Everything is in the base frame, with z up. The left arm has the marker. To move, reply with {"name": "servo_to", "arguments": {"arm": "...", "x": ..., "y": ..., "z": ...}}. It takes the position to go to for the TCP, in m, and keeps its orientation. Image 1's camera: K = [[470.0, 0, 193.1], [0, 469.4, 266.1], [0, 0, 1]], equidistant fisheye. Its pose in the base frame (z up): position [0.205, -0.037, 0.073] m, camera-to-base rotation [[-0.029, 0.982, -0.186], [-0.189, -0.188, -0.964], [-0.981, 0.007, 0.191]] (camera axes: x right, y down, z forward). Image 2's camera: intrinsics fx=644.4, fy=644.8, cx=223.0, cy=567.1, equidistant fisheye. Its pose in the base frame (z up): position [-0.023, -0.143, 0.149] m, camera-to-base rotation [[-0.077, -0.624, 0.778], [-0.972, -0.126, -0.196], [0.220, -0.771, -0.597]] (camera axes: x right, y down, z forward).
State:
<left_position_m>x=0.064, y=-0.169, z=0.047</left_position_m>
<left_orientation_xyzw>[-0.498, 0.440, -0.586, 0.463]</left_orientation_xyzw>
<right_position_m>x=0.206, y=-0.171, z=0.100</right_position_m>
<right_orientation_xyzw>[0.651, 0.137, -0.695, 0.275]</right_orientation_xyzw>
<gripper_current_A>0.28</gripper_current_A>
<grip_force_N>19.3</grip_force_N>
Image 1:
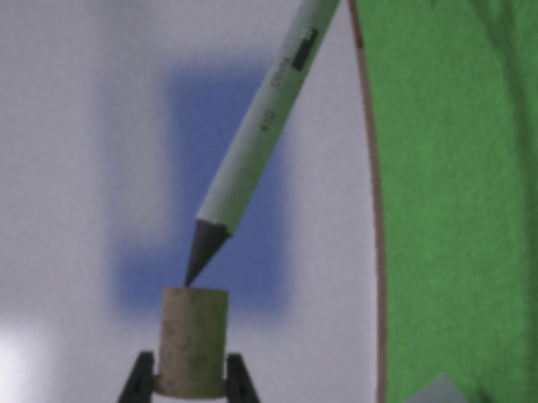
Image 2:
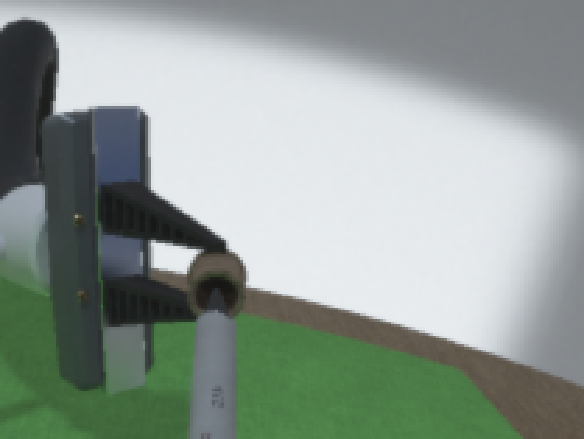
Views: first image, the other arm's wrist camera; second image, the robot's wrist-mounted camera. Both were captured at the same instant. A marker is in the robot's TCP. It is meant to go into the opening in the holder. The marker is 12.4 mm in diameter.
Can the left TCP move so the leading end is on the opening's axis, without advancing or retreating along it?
{"name": "servo_to", "arguments": {"arm": "left", "x": 0.064, "y": -0.169, "z": 0.044}}
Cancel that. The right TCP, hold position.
{"name": "servo_to", "arguments": {"arm": "right", "x": 0.206, "y": -0.171, "z": 0.100}}
